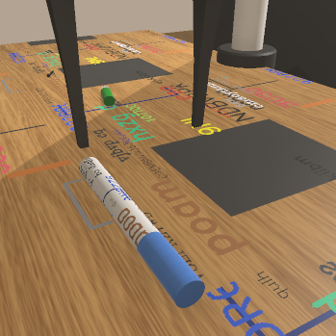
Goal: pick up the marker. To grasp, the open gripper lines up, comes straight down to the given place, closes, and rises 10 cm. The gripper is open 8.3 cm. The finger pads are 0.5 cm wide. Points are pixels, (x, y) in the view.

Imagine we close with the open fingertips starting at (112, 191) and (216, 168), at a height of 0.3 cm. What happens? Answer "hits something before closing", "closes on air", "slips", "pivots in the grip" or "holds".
hits something before closing
